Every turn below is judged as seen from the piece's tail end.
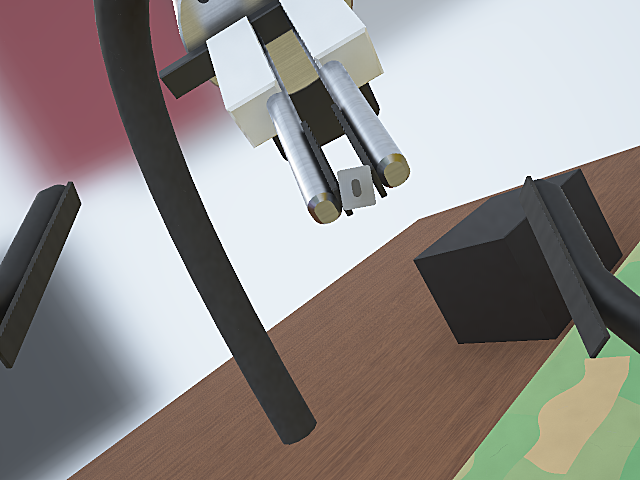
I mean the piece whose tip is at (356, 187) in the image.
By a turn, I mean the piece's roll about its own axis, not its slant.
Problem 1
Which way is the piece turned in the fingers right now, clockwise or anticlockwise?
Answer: anticlockwise
